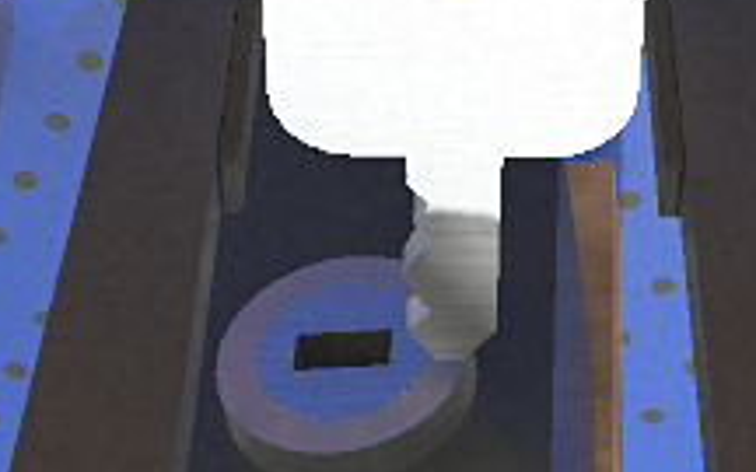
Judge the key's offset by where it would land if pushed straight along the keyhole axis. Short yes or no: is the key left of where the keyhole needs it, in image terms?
No
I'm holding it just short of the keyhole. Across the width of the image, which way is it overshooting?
To the right.
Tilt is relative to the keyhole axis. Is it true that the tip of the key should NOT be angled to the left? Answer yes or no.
yes
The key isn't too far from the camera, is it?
No, it isn't.
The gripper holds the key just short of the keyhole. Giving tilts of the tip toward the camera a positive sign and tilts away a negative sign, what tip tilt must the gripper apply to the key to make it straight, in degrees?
+2.3°
